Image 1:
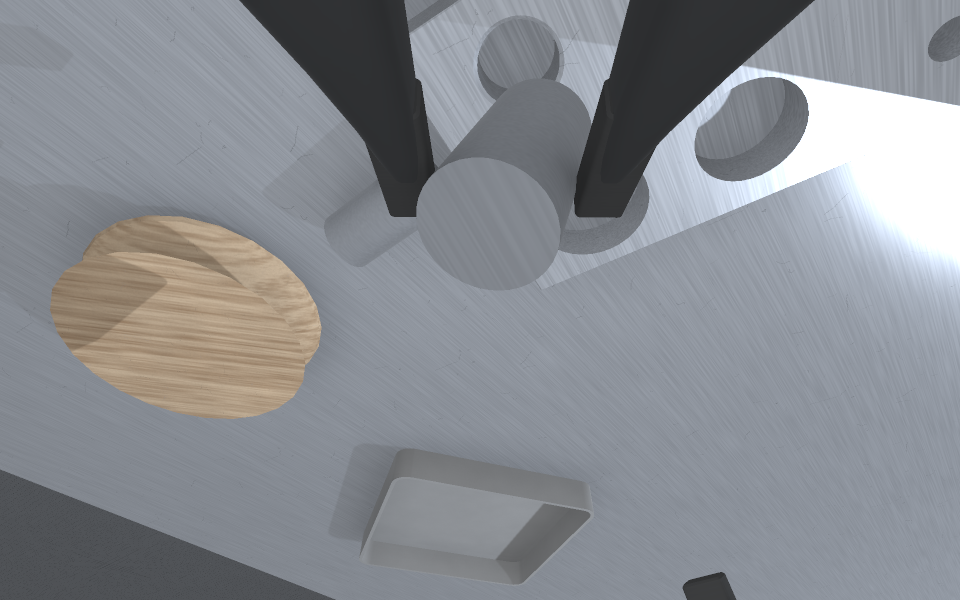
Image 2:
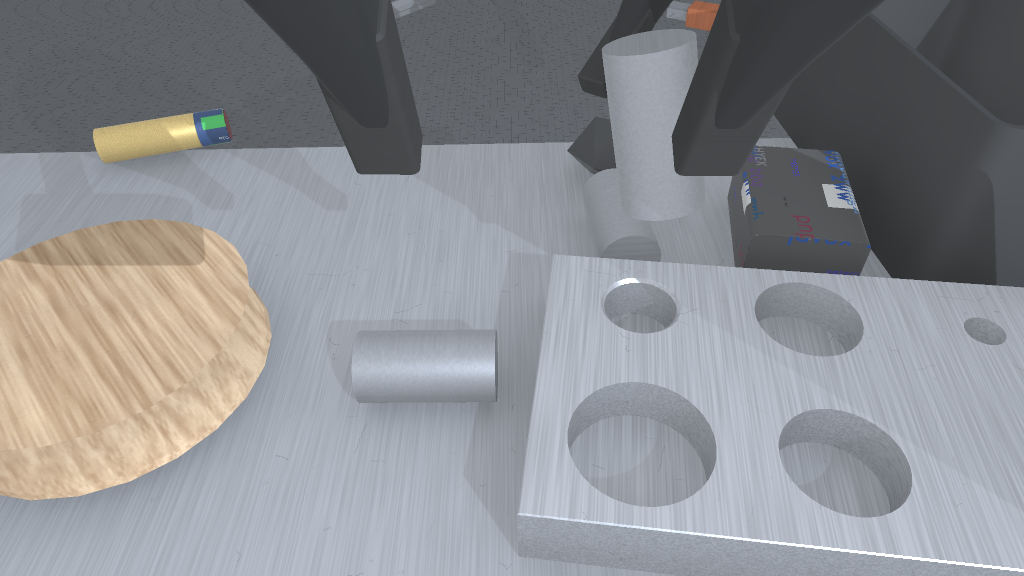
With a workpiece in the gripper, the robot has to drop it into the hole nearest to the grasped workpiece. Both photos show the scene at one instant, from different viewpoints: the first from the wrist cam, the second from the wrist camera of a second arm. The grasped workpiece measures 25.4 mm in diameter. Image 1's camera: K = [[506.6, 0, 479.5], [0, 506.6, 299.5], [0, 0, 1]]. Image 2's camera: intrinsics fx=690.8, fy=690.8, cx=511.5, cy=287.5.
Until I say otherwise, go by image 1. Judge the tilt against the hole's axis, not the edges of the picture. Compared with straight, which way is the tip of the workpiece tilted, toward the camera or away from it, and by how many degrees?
Away from the camera, 7°
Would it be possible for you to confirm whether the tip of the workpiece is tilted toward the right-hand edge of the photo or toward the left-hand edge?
It is tilted toward the right-hand edge.
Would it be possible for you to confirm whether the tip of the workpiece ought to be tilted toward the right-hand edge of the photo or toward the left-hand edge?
It ought to be tilted toward the left-hand edge.
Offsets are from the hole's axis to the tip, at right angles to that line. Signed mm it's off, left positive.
-2.5 mm
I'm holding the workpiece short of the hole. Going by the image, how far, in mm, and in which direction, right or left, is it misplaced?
2.5 mm, right
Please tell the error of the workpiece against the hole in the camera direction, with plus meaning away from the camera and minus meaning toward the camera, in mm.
+2.2 mm
